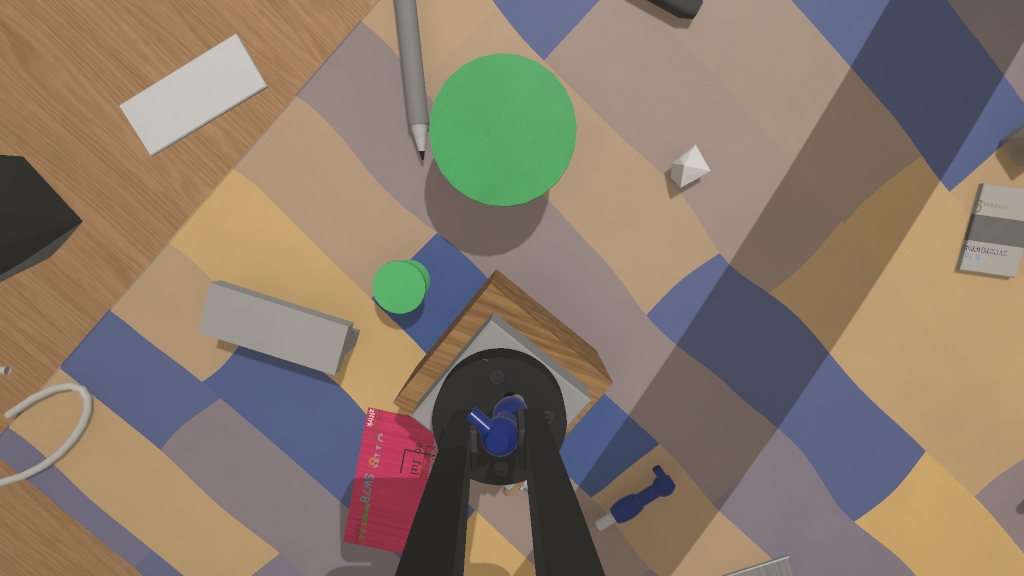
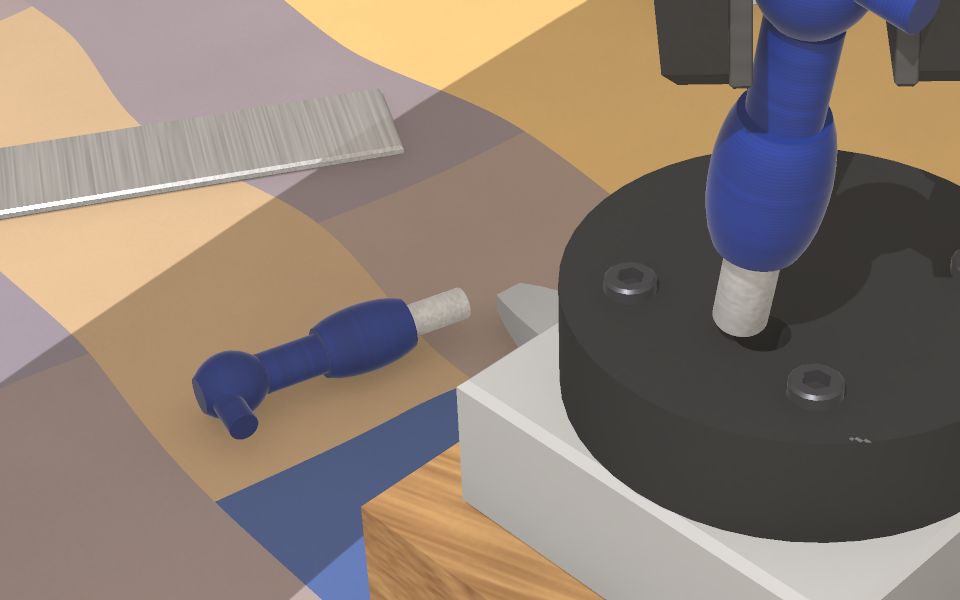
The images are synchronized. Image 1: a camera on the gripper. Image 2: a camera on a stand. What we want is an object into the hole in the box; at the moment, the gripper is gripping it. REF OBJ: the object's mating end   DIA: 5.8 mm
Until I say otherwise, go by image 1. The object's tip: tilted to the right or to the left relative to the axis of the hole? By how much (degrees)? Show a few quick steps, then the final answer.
Tip at (516, 401)
50 mm back along its center line: (497, 441)
If it were straight, that would be at (515, 465)
The difference has a component of 18.8 px to the left
At about 3.41 px/mm, that's 18.8 / 3.41 = 5.5 mm
Its rear end leans asin(5.5 / 50) = 6° that way, so its tip points to the right
Answer: Right, 6°

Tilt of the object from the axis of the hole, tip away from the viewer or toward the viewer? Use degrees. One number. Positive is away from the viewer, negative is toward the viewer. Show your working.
Tip at (516, 401)
50 mm back along its center line: (497, 441)
If it were straight, that would be at (515, 465)
The difference has a component of 21.5 px toward the viewer
At about 3.19 px/mm, that's 21.5 / 3.19 = 6.7 mm
Its rear end leans asin(6.7 / 50) = 8° that way, so its tip points away from the viewer
Answer: 8
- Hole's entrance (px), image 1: (510, 399)
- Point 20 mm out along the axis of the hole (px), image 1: (509, 420)
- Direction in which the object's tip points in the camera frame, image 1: [0.12, -0.02, 0.99]
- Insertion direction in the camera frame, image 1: [0.02, -0.16, 0.99]
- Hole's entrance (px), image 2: (761, 332)
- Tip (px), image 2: (739, 317)
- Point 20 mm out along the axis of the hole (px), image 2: (772, 173)
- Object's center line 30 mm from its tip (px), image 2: (788, 96)
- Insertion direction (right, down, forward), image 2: [0.04, 0.79, 0.61]
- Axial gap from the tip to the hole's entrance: 1.8 mm
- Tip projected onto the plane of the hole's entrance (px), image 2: (738, 331)
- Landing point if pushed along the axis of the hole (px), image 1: (516, 400)

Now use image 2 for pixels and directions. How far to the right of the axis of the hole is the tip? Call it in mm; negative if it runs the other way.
-2.4

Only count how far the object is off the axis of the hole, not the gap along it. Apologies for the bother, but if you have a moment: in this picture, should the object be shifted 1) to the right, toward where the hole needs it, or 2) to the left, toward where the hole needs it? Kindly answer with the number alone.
1

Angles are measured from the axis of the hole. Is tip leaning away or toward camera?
away

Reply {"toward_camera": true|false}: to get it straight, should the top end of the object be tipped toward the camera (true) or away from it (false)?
{"toward_camera": false}
